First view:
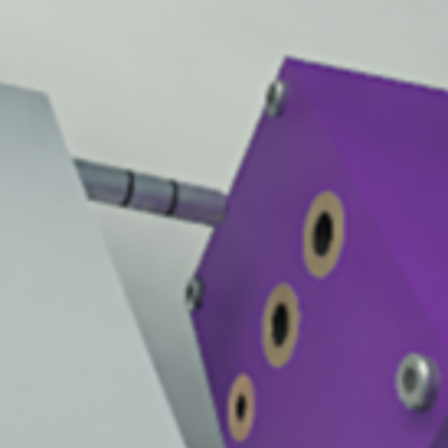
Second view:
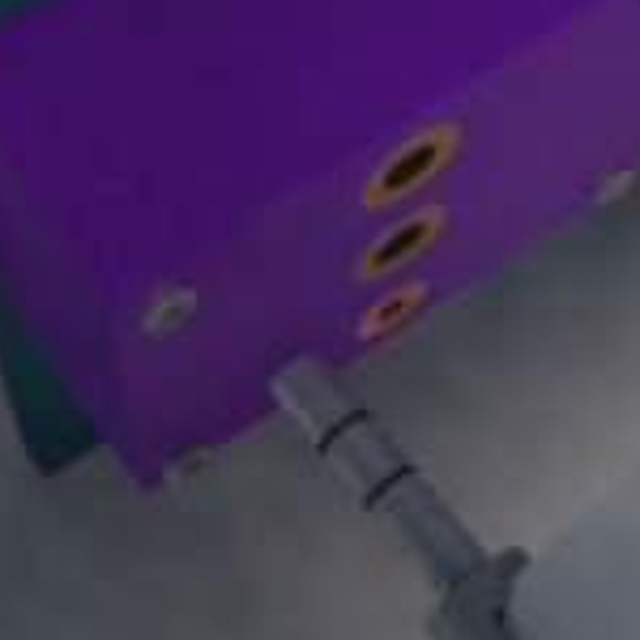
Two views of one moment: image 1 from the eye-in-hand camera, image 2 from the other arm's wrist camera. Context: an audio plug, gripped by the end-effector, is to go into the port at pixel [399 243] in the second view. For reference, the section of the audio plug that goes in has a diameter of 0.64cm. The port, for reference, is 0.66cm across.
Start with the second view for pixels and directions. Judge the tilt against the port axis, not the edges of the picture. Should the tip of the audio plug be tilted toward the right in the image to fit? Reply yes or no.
yes

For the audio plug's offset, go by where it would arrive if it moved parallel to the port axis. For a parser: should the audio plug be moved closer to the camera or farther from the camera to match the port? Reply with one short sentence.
It should be moved farther from the camera.

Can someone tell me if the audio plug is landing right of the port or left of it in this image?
It's landing left of it.

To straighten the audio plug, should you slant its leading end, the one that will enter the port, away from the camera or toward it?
toward
